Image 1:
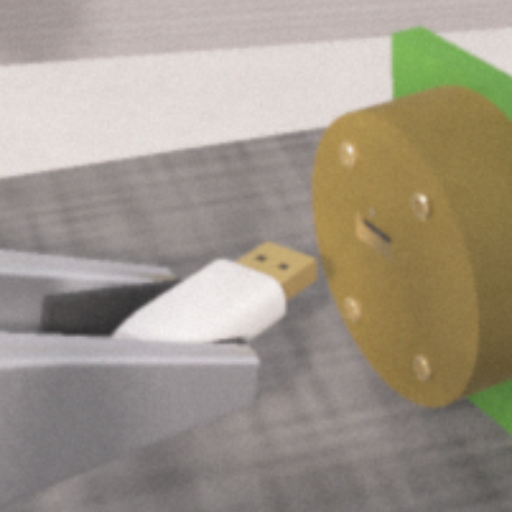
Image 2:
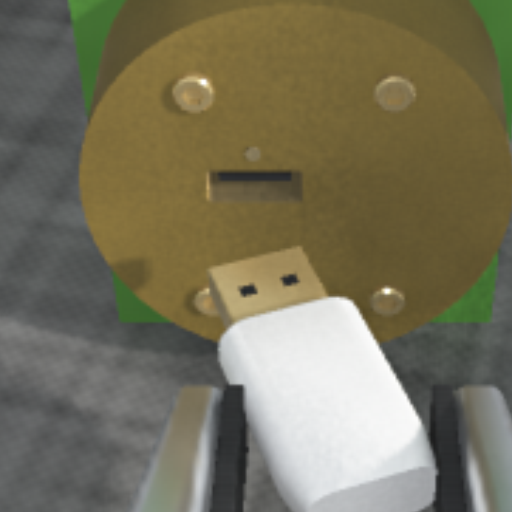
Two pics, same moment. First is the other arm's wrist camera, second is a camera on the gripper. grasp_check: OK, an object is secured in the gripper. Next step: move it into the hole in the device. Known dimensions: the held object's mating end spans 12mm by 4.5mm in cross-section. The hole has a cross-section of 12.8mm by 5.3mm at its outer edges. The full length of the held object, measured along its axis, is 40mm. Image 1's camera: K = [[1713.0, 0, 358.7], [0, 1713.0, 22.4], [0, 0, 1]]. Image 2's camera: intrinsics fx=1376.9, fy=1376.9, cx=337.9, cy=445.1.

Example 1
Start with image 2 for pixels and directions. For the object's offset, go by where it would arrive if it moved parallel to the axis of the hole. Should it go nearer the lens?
No
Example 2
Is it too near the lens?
Yes
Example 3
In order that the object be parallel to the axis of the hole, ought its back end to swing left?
Yes
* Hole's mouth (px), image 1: (373, 236)
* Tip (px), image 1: (292, 259)
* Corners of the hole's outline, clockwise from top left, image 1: (355, 211), (391, 238), (391, 262), (356, 235)
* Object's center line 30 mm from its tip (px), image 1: (183, 333)
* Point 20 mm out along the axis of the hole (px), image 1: (282, 266)
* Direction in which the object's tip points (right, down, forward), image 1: [0.60, -0.32, 0.73]
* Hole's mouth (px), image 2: (254, 186)
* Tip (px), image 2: (254, 269)
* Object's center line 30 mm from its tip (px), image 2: (341, 439)
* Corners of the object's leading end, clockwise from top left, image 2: (207, 267), (300, 244), (301, 272), (209, 294)
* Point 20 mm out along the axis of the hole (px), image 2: (248, 286)
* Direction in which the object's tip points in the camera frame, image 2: [-0.35, -0.70, 0.62]
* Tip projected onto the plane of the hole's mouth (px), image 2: (260, 178)
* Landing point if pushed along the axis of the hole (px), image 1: (375, 232)
